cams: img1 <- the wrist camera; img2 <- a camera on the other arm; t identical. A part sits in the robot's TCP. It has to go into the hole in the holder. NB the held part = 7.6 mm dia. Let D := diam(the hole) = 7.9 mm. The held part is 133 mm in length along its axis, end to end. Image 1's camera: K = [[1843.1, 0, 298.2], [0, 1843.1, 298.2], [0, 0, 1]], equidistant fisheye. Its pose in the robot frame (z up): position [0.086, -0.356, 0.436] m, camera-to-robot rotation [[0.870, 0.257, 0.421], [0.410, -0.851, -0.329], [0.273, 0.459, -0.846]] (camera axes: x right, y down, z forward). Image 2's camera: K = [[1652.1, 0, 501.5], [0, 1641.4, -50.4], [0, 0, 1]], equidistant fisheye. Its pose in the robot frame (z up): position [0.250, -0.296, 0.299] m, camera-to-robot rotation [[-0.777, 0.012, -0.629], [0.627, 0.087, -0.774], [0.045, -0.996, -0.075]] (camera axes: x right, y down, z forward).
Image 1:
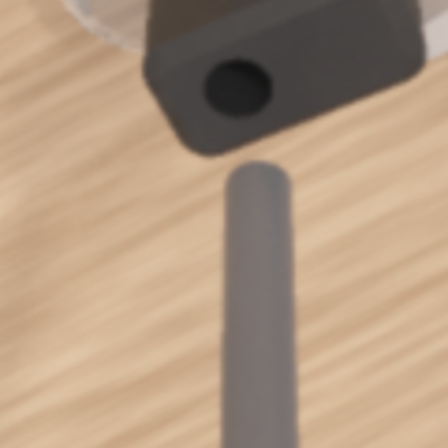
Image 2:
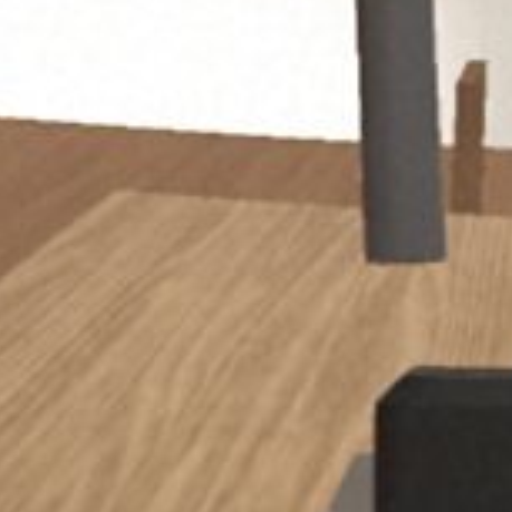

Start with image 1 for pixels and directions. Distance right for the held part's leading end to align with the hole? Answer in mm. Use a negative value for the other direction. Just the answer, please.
-2
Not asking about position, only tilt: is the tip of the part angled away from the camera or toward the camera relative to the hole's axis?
toward
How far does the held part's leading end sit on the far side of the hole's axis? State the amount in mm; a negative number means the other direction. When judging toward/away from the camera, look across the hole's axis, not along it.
+7
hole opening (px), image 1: (238, 88)
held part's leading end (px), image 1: (258, 187)
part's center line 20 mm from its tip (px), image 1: (258, 310)
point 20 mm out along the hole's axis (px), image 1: (237, 189)
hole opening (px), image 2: (483, 369)
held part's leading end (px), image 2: (405, 261)
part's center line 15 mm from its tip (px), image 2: (398, 100)
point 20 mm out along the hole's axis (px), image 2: (484, 150)
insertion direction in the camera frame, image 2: [-0.01, 0.98, -0.22]
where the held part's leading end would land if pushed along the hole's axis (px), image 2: (404, 368)
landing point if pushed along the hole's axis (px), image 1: (258, 139)
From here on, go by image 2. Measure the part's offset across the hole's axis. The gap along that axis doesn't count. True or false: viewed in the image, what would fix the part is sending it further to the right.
True
